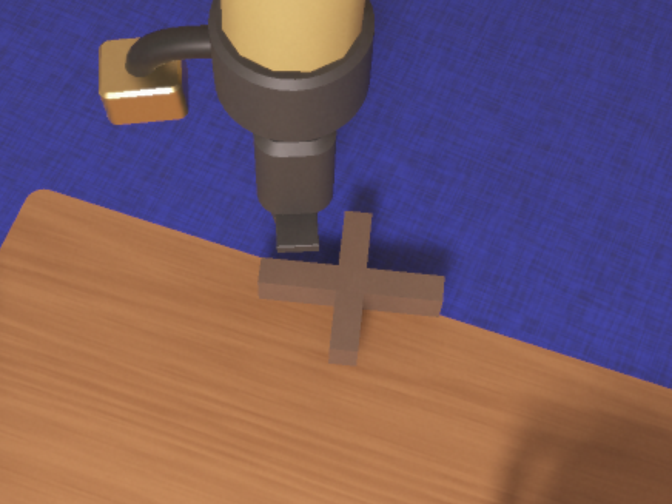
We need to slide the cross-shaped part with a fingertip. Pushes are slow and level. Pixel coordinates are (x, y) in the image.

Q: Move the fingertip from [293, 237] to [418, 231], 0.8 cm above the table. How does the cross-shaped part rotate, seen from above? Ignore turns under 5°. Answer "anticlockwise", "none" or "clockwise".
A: clockwise
